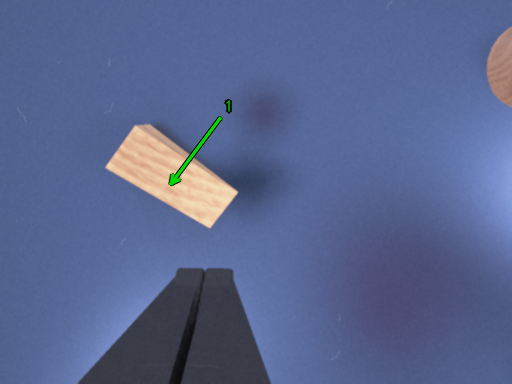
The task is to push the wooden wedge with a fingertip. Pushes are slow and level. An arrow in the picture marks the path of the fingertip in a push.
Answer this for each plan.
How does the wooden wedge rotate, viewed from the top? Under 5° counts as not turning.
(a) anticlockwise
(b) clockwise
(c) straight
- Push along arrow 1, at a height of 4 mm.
b
